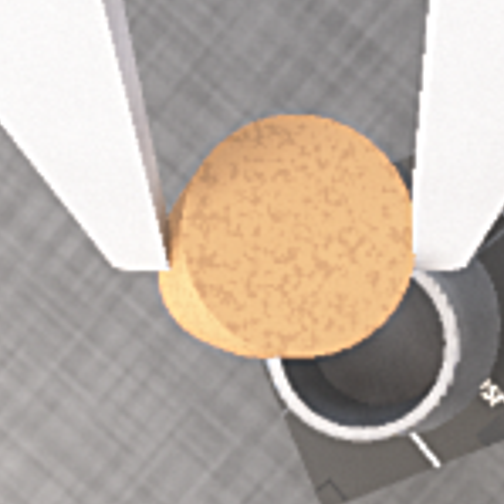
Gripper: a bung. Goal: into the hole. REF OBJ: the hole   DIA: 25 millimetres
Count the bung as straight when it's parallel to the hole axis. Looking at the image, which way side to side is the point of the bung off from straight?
Left

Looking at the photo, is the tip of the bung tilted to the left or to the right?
To the left.

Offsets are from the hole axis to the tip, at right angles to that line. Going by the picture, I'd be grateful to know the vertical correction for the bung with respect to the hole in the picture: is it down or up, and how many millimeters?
Down, 11 mm

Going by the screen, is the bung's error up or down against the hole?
The error is up on the screen.

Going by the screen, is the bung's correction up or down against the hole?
The correction is down on the screen.

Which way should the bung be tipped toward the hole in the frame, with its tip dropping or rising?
rising

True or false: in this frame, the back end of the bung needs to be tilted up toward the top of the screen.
False

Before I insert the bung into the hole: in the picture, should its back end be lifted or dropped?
Dropped

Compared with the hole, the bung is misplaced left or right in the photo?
Left

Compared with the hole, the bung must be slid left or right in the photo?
Right
